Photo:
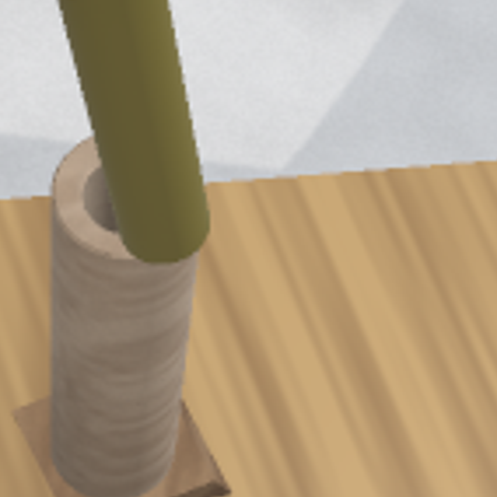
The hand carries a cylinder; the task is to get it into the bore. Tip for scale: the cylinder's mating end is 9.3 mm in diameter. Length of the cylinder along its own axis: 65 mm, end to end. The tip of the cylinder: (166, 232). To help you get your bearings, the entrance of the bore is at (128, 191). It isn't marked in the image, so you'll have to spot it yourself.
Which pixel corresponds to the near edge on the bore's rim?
(124, 229)

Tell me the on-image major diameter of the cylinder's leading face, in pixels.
65 px

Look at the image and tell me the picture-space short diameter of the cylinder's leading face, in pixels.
54 px

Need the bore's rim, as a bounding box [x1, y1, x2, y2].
[82, 153, 173, 230]

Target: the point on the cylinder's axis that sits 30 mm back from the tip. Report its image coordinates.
(125, 51)

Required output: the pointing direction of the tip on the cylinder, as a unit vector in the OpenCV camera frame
[0.15, 0.41, 0.90]

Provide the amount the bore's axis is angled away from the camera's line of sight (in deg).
33.6 degrees

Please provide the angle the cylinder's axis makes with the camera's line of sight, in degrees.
33.3 degrees

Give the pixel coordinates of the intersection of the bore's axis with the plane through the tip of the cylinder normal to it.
(131, 142)

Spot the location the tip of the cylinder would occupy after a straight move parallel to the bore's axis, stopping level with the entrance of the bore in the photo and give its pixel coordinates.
(162, 279)

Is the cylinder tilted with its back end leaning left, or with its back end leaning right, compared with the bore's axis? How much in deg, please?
Left, 10.0 degrees

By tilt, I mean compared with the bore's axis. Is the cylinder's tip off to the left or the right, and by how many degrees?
The right, 10.0°

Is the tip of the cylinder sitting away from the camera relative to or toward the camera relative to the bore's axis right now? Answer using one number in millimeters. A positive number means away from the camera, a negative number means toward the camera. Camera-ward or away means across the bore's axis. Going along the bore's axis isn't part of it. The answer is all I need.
-10.6

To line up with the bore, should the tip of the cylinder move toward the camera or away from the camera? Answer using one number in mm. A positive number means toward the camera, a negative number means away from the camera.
-10.6
